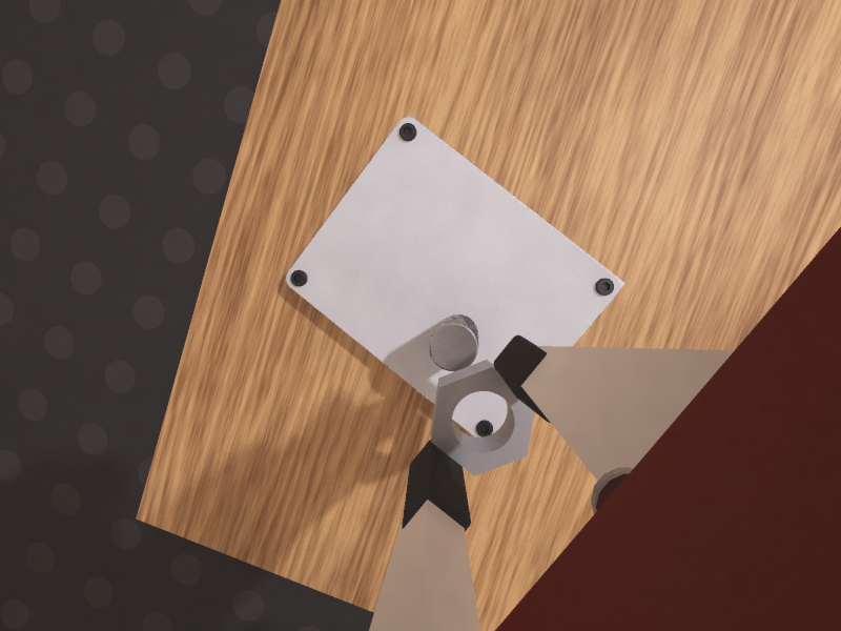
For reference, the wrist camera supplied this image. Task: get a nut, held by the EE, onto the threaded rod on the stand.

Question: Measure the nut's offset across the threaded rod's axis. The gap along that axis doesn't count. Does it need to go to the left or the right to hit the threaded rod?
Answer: left
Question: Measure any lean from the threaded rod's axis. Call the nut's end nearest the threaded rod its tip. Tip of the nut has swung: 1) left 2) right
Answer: 1
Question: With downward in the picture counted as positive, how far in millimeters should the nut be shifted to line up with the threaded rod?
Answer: -16 mm
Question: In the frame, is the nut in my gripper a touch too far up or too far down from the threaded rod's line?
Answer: down
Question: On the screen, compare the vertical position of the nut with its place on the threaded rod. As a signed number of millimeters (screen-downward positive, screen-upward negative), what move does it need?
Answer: -16 mm
